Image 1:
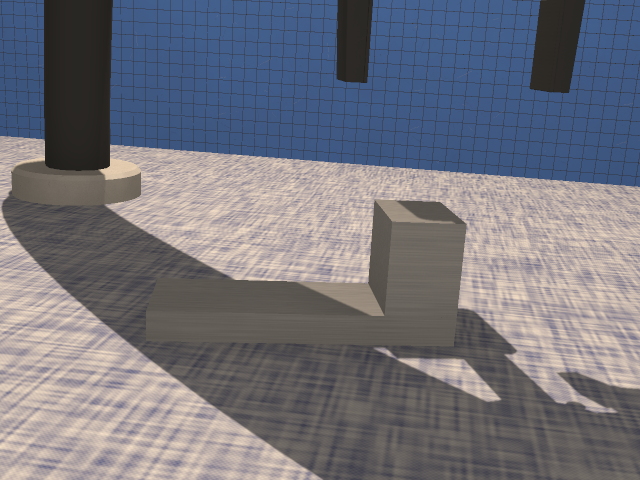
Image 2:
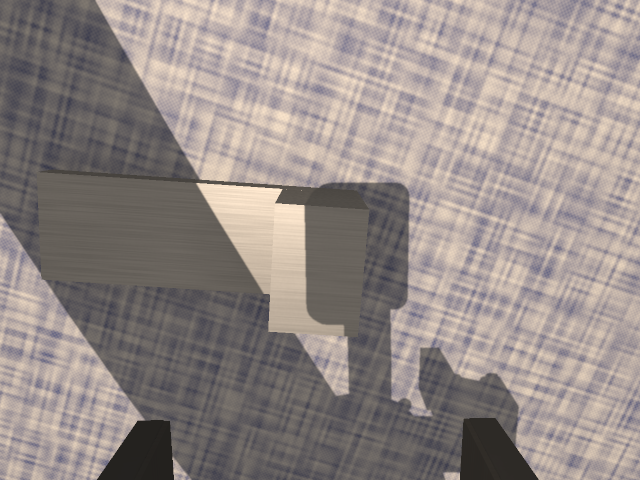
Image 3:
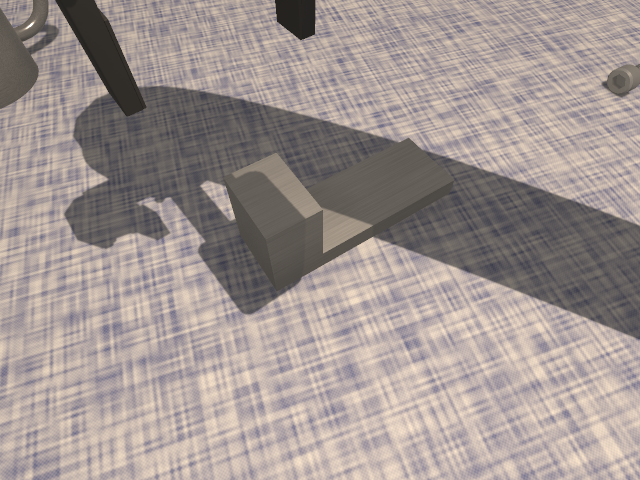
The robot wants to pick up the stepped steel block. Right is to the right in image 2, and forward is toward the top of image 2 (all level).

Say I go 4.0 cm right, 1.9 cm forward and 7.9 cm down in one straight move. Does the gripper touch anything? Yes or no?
Yes
